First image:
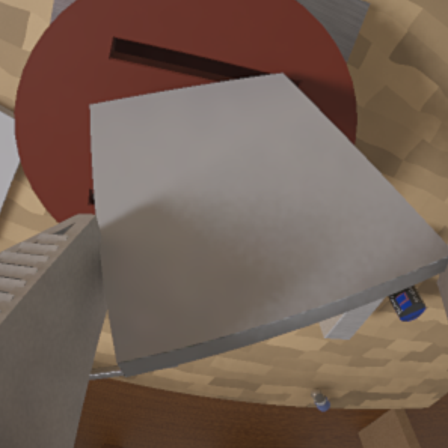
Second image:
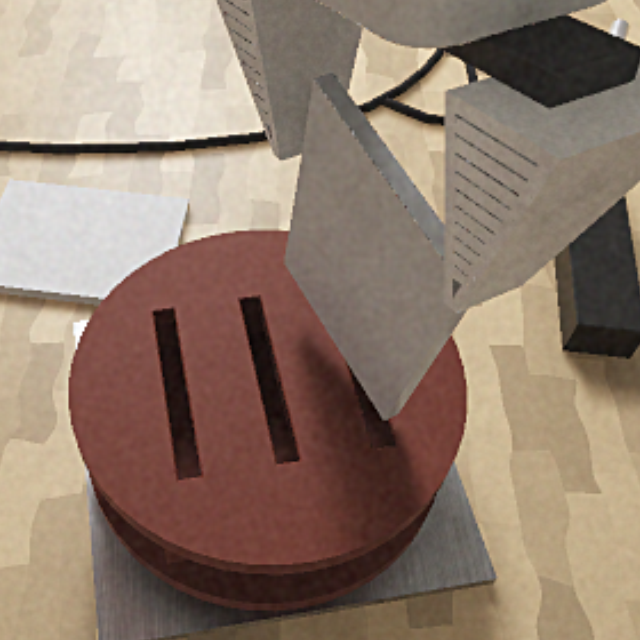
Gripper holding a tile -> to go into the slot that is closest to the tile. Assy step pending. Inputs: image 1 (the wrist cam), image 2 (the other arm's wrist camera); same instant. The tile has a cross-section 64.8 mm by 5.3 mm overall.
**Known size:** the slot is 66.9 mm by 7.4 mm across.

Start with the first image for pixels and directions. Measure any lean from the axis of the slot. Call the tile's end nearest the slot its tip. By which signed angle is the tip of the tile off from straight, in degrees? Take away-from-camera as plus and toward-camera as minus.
-4°
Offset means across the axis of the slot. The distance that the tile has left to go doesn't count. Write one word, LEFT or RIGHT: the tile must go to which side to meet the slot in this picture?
RIGHT
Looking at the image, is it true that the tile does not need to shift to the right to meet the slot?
No
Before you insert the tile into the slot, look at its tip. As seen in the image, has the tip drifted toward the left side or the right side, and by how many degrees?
The left side, 11 degrees
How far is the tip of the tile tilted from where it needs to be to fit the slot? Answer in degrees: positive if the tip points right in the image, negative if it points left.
-11°
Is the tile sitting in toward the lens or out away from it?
out
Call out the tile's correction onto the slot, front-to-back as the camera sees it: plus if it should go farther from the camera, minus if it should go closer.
-4.8 mm
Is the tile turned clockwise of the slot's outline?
No.
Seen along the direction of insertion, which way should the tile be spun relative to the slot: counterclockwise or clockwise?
It should be spun clockwise.
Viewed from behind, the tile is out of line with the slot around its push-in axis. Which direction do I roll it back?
Clockwise
